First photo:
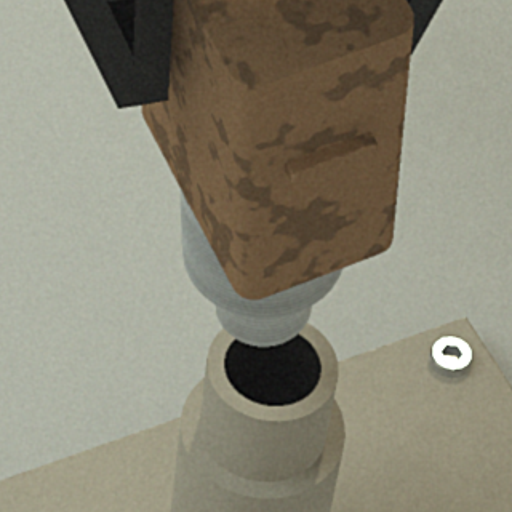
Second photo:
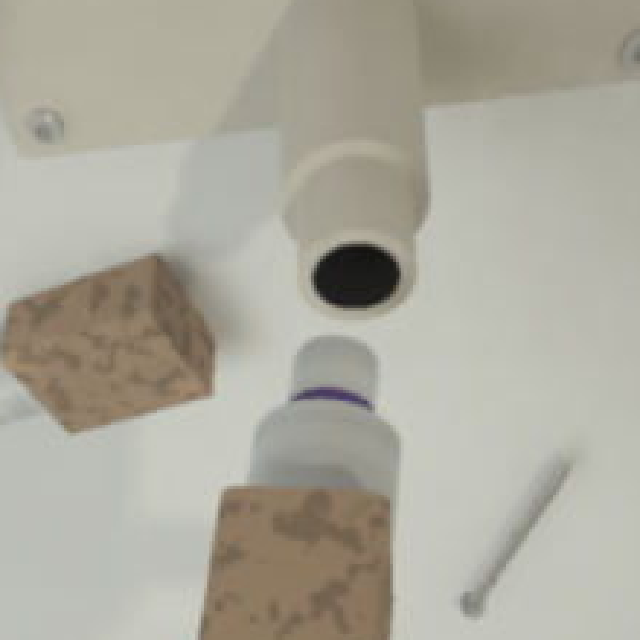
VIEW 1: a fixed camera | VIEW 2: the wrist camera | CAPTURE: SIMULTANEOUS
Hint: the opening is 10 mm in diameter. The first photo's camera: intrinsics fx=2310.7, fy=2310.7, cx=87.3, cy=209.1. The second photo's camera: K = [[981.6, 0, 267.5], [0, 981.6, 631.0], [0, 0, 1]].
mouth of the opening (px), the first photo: (272, 365)
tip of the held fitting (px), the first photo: (263, 306)
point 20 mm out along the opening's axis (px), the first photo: (291, 246)
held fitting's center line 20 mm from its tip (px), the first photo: (264, 191)
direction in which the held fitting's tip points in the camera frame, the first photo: [0.06, 0.56, 0.83]
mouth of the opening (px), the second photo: (356, 277)
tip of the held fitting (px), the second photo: (336, 362)
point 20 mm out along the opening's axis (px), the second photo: (359, 421)
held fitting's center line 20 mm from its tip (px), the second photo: (317, 525)
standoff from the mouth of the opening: 11.7 mm
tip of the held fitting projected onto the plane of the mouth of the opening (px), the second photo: (335, 281)
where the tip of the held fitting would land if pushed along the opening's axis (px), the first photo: (253, 374)

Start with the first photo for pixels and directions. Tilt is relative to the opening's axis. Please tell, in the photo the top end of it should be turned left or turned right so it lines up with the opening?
right

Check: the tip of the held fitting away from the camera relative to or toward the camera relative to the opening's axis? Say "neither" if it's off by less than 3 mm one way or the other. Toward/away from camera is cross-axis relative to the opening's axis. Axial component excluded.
neither

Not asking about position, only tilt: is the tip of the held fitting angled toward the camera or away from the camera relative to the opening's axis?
away

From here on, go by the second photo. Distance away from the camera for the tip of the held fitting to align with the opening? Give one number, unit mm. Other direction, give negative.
-0.4

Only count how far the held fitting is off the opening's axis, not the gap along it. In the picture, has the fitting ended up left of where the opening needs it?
Yes

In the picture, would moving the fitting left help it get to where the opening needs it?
No

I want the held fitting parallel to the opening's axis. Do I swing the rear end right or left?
right

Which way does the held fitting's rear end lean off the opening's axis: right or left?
left
